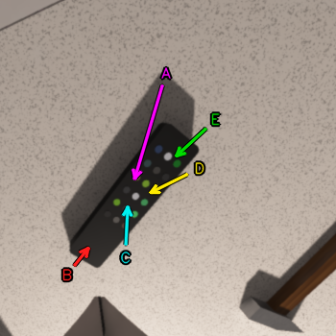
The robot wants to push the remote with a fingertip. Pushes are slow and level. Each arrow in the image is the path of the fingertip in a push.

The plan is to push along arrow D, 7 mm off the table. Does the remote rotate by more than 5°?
Yes.
